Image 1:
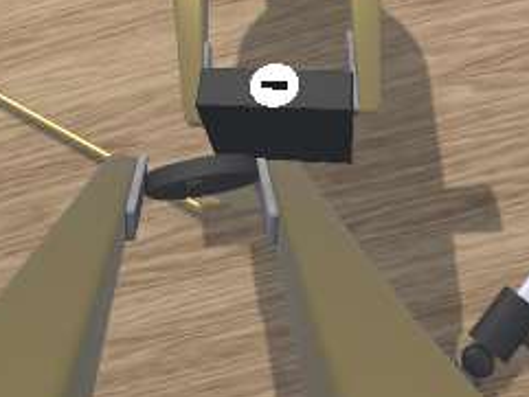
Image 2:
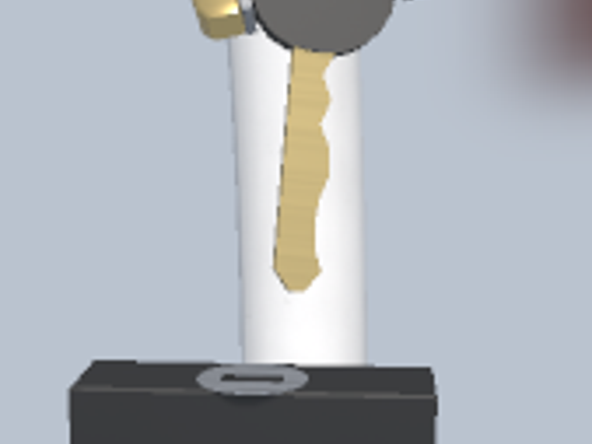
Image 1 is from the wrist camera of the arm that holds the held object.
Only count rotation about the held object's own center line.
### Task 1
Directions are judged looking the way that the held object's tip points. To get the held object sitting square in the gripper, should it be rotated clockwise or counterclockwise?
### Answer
Clockwise
